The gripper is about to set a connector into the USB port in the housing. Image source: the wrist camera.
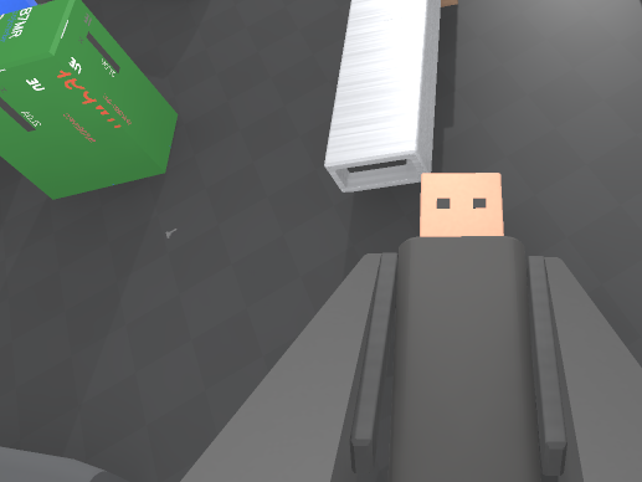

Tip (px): (460, 180)
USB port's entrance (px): (377, 173)
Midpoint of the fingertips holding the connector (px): (462, 267)
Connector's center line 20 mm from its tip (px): (462, 299)
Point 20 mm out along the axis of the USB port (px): (365, 285)
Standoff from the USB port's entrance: 4.0 mm
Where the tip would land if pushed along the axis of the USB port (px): (461, 160)

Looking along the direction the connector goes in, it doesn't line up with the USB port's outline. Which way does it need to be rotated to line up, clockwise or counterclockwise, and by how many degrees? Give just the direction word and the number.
counterclockwise 16

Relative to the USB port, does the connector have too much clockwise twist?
Yes.

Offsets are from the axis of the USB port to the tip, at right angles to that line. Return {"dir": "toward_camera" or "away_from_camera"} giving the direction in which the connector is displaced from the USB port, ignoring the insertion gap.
{"dir": "toward_camera"}

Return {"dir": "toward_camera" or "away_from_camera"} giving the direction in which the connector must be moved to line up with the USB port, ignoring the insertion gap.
{"dir": "away_from_camera"}

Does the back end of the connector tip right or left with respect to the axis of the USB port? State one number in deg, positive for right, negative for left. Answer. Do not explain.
2

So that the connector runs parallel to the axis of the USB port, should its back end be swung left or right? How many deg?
Left, 2 degrees
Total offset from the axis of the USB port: 13.9 mm
